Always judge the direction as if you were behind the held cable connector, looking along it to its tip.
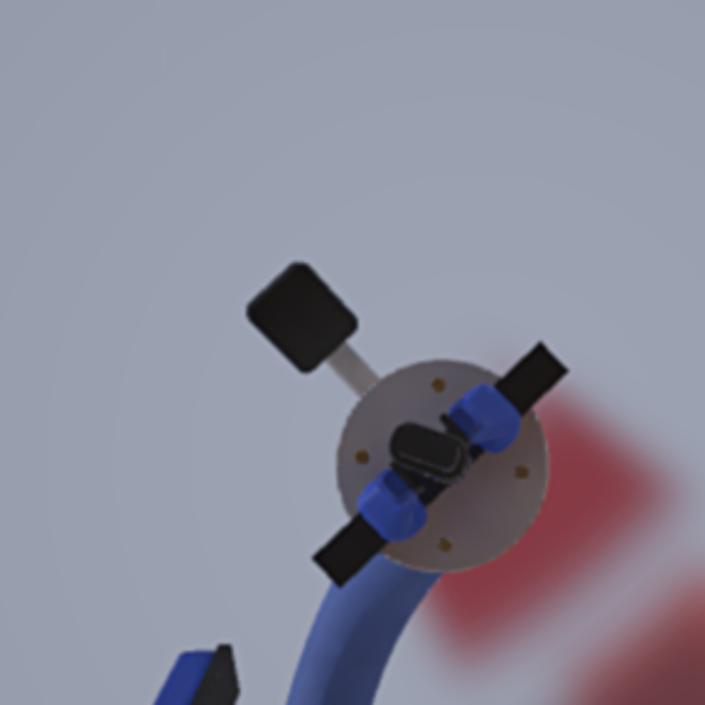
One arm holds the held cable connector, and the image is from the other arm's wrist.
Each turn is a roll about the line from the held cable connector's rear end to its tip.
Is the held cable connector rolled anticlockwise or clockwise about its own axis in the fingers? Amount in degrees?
27 degrees clockwise
